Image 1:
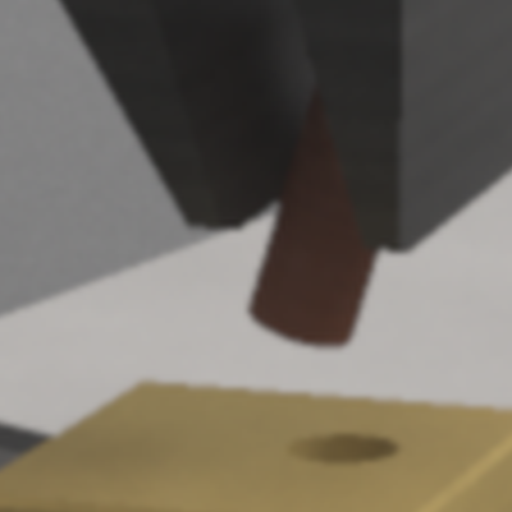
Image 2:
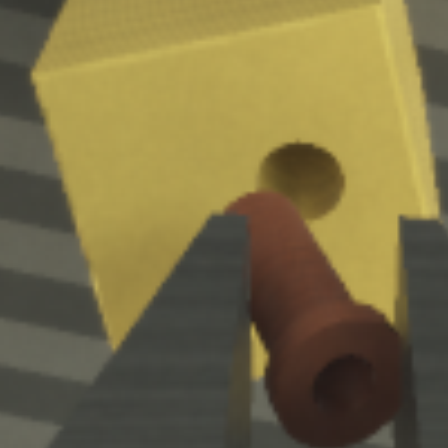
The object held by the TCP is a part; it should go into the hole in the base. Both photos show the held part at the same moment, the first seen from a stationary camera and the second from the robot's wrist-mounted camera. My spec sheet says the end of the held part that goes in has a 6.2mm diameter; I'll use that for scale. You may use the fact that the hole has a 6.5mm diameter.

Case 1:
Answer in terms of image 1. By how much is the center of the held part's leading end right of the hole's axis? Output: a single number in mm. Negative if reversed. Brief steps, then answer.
Tip at (300, 322), hole at (343, 448)
Gap along the axis ≈ 6.9 mm
Pushed straight in, it lands at (301, 442)
Its miss has a component of 41.8 px left
Scale that way ≈ 17.66 px/mm
Offset = 41.8 / 17.66 = 2.4 mm
Answer: -2.4
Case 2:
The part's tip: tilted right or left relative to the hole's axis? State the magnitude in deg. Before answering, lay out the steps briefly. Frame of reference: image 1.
Tip at (300, 322)
10 mm back along its center line: (349, 163)
If it were straight, that would be at (298, 147)
The difference has a component of 50.1 px right
At about 17.91 px/mm, that's 50.1 / 17.91 = 2.8 mm
Its rear end leans asin(2.8 / 10) = 16° that way, so its tip points left
Answer: Left, 16°
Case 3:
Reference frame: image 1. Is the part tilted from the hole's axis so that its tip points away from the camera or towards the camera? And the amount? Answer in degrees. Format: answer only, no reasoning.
Away, 10°
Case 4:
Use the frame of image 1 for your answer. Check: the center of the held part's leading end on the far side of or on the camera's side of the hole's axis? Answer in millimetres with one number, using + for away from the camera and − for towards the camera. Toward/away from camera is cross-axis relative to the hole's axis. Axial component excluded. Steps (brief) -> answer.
Image 1: tip at (300, 322), hole at (343, 448)
Image 2: tip at (257, 232), hole at (299, 182)
Let g be the gap along the axis, d the offset away from image 1's camera, and s the offset to the right in image 1
s ≈ -2.4 mm
In image 1 it looks 7.1 mm out along the axis: 0.97 g + 0.25 d = 7.1
In image 2 it looks 3.4 mm out along the axis: 0.48 g - 0.73 d - 0.49 s = 3.4
Solving: g = 6.9 mm, d = 1.5 mm
Answer: 1.5
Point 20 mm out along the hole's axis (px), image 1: (340, 98)
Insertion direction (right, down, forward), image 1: [-0.01, 0.97, 0.23]
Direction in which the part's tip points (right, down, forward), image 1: [-0.31, 0.88, 0.36]
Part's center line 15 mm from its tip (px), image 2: (328, 356)
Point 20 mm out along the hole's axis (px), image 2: (292, 346)
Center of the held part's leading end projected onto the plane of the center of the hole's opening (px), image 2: (261, 182)
